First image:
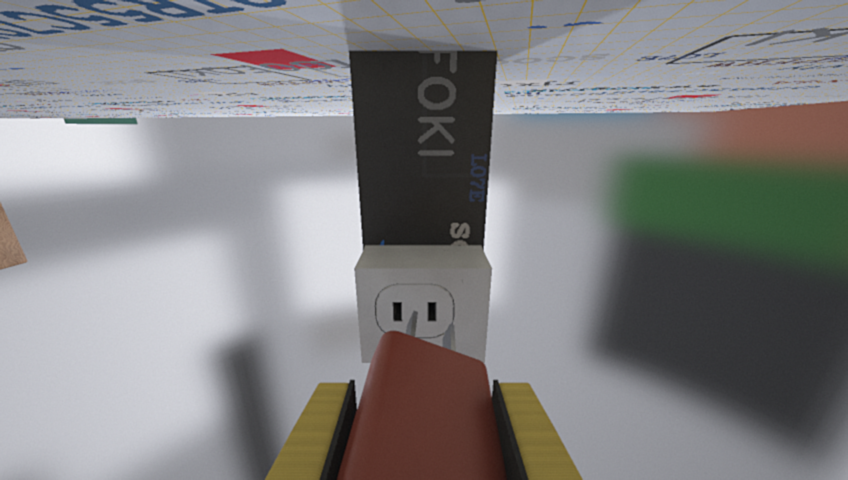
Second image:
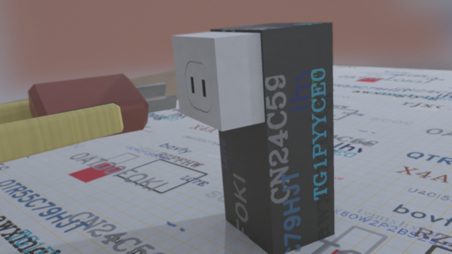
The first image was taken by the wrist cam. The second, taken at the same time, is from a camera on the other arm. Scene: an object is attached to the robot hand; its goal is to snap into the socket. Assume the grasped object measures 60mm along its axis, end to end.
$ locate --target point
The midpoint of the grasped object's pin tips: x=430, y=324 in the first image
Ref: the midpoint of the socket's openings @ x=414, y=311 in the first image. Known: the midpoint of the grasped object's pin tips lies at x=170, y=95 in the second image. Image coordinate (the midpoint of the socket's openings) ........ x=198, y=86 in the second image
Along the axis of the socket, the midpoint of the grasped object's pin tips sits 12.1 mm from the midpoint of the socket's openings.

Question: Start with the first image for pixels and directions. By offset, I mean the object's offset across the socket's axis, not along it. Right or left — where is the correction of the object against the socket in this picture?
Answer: Left

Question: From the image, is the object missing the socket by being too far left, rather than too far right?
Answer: No

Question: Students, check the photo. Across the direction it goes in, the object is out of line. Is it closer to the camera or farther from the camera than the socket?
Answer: Closer

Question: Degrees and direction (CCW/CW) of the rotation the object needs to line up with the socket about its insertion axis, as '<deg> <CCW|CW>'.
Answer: 21.6 CCW

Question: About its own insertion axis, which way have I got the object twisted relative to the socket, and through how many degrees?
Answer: Clockwise, through 21.6 degrees.

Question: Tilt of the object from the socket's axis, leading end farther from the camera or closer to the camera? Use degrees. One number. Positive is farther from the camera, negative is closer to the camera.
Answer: -1.4

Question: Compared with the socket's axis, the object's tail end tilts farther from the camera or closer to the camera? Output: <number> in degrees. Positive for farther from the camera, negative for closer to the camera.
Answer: 1.4

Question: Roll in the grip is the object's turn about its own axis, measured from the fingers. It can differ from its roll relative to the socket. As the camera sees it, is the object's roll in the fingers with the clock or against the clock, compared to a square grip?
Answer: with the clock

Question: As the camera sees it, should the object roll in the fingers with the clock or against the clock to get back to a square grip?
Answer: against the clock

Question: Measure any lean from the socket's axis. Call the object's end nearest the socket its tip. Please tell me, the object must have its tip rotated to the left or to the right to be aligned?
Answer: To the left.

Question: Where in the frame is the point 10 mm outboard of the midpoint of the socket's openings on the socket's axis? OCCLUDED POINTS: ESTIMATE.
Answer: x=413, y=328

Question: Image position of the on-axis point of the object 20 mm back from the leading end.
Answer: x=428, y=369

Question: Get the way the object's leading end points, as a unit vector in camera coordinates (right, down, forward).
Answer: [0.05, -0.36, 0.93]

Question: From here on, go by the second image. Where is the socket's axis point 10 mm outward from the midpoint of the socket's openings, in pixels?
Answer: x=178, y=89

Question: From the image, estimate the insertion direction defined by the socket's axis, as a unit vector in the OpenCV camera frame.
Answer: [0.88, -0.19, 0.44]

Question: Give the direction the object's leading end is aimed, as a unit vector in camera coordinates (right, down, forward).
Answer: [0.85, -0.17, 0.49]

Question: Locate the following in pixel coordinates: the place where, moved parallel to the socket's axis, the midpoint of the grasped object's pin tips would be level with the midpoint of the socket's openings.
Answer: x=193, y=91

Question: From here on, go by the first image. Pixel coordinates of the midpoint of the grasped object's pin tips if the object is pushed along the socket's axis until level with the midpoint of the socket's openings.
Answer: x=429, y=304
